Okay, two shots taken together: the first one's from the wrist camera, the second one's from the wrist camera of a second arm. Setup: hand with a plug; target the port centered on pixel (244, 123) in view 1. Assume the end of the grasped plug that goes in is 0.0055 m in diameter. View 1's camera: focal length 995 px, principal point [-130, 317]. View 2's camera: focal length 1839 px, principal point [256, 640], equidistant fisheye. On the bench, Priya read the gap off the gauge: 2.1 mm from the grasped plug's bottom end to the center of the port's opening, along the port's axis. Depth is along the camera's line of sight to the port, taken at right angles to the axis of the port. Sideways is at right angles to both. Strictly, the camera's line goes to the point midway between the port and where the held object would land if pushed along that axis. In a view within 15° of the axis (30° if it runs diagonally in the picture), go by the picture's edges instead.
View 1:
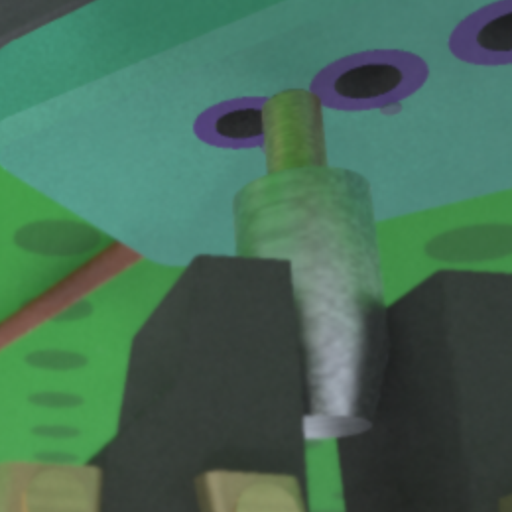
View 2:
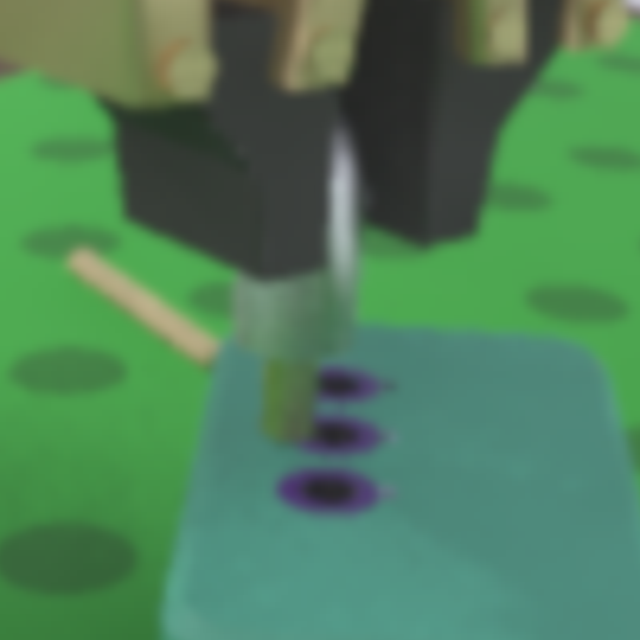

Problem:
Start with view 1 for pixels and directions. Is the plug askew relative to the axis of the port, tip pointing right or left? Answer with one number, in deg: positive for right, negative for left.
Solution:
-2
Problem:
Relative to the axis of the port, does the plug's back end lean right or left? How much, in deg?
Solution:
2° right
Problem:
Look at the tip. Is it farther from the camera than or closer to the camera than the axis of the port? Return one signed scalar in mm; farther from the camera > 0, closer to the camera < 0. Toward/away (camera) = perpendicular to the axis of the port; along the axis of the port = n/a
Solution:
-7.2
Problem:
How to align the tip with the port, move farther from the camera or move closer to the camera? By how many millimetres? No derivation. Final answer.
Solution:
7.2 mm farther
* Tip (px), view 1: [290, 99]
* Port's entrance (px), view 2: [328, 490]
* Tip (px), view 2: [286, 437]
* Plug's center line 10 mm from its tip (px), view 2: [292, 347]
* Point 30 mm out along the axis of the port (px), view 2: [345, 203]
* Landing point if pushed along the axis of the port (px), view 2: [285, 456]
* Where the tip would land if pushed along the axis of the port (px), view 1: [289, 80]
